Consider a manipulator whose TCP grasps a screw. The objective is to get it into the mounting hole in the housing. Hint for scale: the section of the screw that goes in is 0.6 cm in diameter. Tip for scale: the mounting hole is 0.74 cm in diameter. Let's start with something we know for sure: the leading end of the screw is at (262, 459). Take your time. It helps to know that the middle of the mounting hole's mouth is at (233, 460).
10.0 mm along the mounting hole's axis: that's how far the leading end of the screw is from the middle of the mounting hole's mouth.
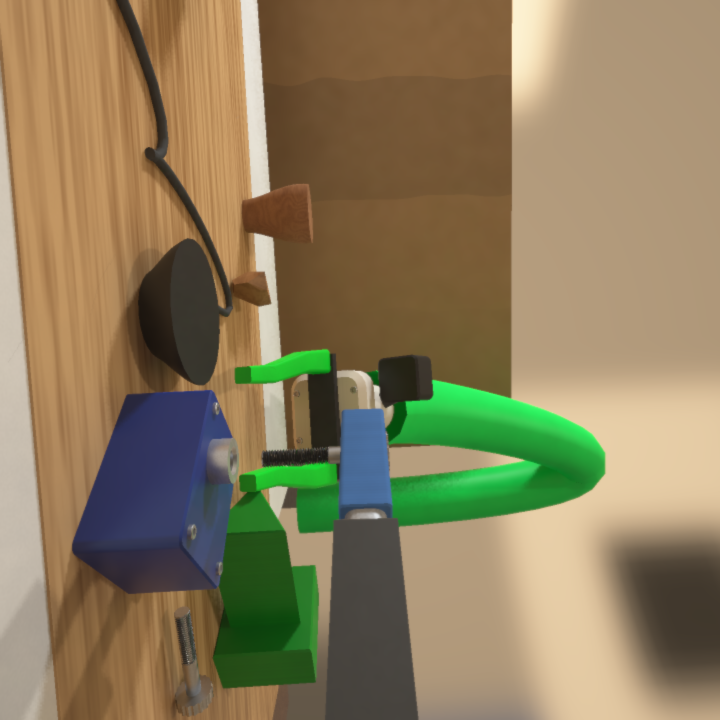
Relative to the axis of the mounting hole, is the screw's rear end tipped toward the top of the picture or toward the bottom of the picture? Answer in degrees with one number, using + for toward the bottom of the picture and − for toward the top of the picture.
0
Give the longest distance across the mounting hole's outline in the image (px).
22 px
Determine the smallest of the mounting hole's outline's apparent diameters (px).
6 px
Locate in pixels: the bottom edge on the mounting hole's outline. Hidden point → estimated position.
(233, 471)
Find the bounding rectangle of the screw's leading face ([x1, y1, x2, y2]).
[261, 450, 264, 467]
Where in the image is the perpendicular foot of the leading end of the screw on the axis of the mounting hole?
(263, 459)
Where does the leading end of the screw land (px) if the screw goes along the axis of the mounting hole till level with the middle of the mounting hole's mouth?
(233, 460)
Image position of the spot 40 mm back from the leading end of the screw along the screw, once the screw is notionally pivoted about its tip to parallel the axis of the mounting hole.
(380, 452)
